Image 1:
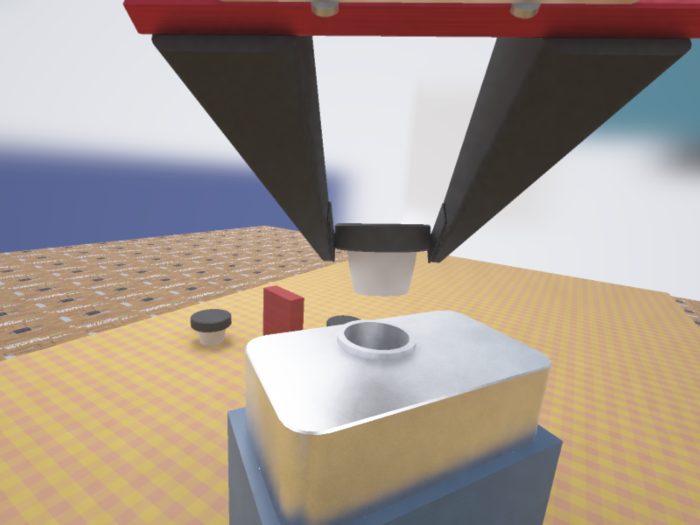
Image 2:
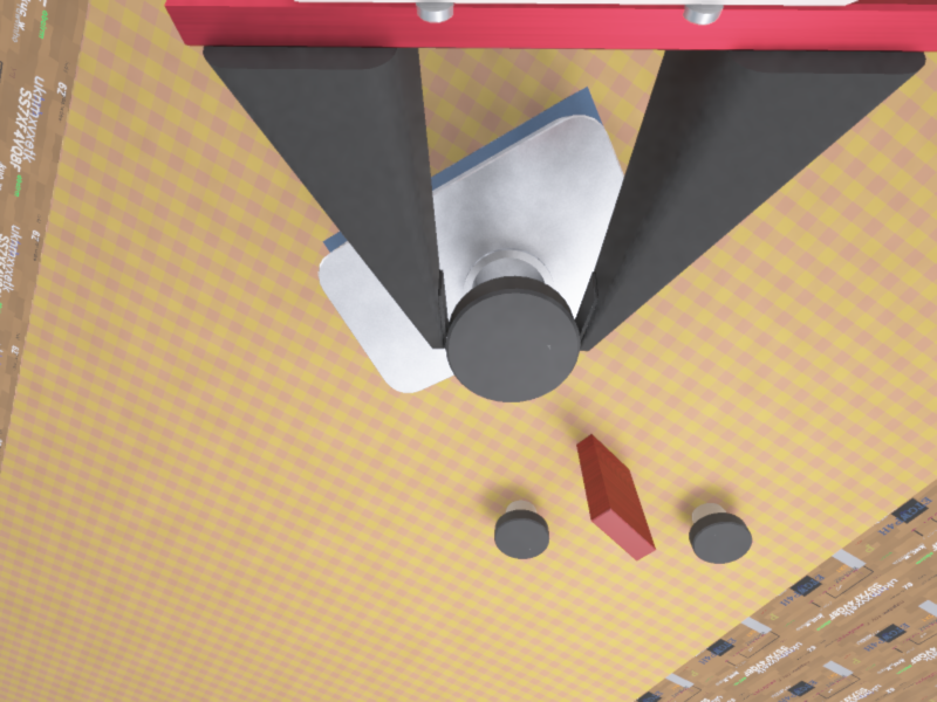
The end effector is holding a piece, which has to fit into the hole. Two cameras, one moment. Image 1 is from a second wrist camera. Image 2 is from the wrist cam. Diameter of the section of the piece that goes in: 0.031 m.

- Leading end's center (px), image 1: (380, 291)
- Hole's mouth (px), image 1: (376, 334)
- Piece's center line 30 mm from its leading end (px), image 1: (382, 225)
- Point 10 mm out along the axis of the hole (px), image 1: (378, 315)
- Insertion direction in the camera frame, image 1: [-0.07, 0.97, 0.24]
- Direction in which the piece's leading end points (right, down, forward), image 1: [-0.01, 0.99, 0.11]
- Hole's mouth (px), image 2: (508, 295)
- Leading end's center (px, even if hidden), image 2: (508, 307)
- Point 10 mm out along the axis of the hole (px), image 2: (508, 303)
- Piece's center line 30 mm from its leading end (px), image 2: (512, 350)
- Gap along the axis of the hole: 23.1 mm
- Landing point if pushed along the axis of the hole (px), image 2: (509, 288)
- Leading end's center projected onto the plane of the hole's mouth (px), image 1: (376, 337)
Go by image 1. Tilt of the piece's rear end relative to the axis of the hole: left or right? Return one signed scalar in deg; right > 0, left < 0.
-4.0
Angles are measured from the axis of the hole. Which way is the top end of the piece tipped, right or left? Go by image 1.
It's tipped left.
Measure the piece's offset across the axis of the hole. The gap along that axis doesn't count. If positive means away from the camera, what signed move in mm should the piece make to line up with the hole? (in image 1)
+2.9 mm
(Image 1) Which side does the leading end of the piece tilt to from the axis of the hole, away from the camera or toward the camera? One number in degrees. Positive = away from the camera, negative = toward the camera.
-7.3
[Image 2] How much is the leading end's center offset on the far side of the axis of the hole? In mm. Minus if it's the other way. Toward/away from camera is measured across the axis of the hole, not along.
-2.9
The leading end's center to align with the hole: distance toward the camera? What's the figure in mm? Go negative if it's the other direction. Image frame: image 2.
-2.9
